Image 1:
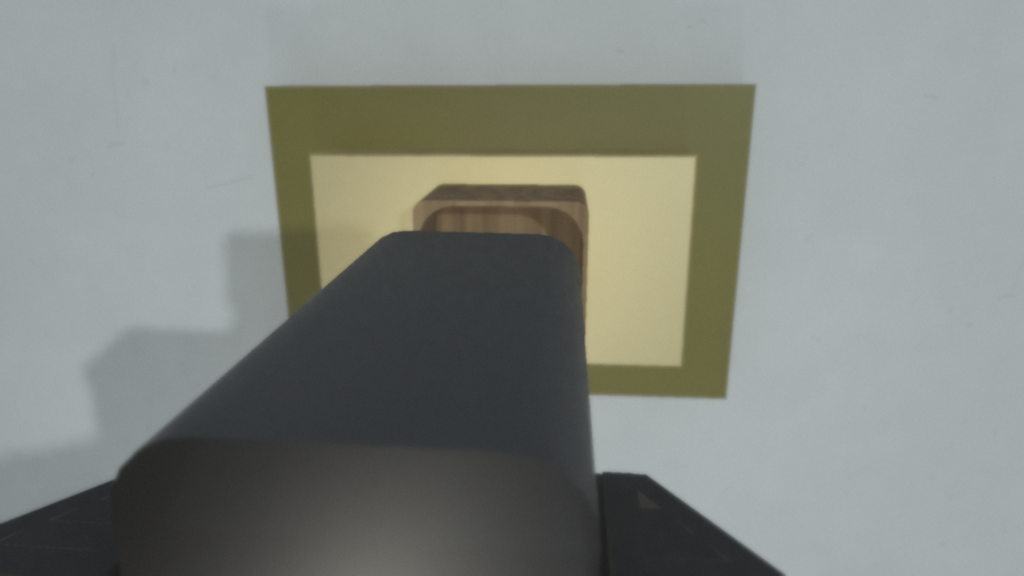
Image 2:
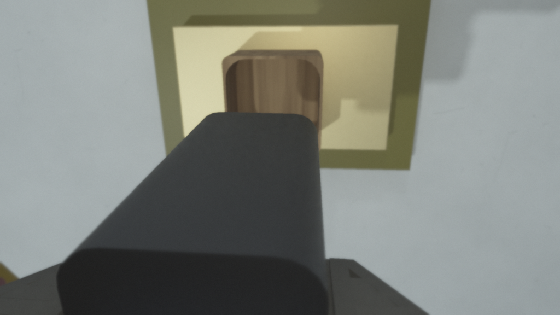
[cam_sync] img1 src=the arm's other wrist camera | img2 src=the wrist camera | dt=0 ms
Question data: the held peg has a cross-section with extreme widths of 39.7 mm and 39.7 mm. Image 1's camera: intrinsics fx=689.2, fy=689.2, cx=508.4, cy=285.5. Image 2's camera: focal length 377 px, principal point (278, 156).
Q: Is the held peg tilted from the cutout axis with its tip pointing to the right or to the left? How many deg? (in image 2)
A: 0°
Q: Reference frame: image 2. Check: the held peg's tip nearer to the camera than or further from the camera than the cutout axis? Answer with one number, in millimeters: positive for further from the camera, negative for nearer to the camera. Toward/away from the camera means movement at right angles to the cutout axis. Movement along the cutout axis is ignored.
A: 7
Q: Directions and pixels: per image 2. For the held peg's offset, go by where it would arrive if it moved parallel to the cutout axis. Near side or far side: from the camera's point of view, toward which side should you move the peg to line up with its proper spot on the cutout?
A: Near side
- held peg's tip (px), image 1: (472, 335)
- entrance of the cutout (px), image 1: (500, 286)
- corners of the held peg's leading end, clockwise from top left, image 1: (363, 229), (582, 235), (573, 434), (373, 424)
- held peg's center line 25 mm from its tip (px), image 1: (451, 393)
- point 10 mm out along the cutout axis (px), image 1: (497, 297)
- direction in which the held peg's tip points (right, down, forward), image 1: [0.08, -0.29, 0.95]
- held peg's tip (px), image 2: (257, 169)
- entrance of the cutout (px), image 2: (272, 106)
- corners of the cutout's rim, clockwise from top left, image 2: (224, 59), (320, 58), (318, 150), (229, 149)
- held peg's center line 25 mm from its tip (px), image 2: (246, 204)
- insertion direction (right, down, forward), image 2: [0.08, -0.36, 0.93]
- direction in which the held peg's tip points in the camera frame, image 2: [0.08, -0.36, 0.93]
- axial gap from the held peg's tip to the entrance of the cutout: 58 mm
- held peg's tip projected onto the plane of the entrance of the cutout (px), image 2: (273, 122)
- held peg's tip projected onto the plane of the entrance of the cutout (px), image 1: (500, 258)
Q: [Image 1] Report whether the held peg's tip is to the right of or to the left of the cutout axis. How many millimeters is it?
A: 3 mm left
